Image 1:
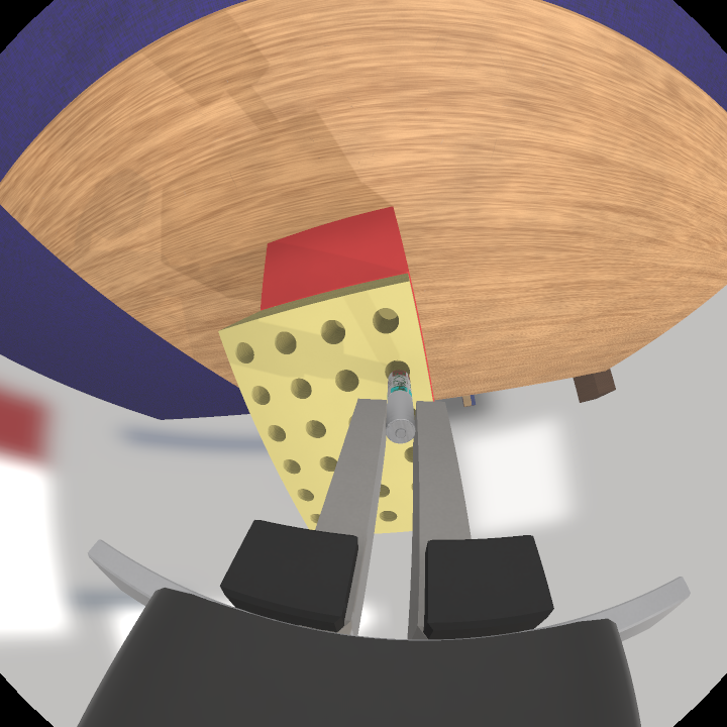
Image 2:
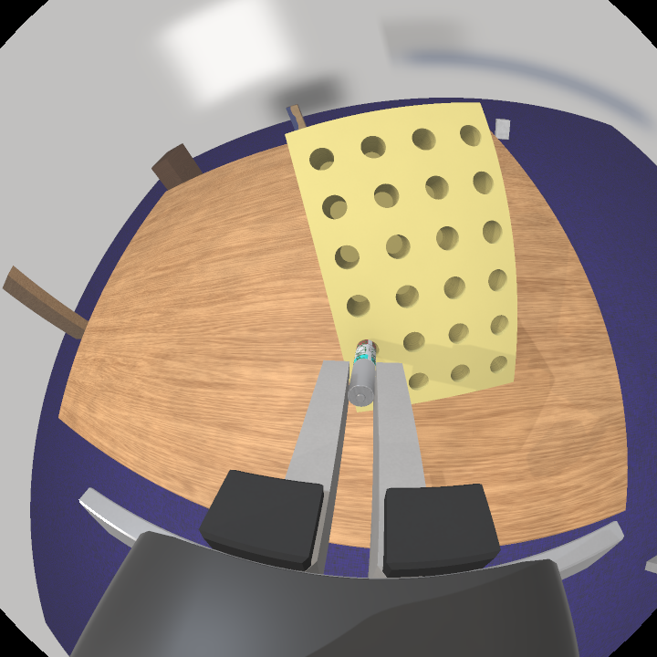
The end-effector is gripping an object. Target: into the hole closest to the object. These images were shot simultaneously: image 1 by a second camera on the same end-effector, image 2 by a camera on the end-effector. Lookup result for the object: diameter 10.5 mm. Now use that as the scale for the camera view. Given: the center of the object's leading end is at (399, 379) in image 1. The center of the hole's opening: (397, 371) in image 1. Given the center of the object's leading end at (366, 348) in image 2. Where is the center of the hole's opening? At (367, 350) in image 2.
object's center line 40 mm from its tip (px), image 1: (400, 425)
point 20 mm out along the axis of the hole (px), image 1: (396, 390)
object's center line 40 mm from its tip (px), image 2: (361, 390)
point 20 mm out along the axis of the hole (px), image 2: (367, 368)
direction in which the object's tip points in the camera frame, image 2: [0.18, -0.36, 0.92]
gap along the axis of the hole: 3 mm
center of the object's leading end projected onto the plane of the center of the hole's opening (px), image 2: (366, 345)
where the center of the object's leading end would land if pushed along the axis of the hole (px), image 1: (399, 377)
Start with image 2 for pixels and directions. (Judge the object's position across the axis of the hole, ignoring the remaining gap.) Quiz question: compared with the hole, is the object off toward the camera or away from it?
Toward it
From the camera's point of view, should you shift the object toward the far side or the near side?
The far side
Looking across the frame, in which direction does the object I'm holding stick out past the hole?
To the left.
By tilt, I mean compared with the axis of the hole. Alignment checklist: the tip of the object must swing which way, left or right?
left
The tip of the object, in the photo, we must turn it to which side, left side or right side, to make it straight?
left
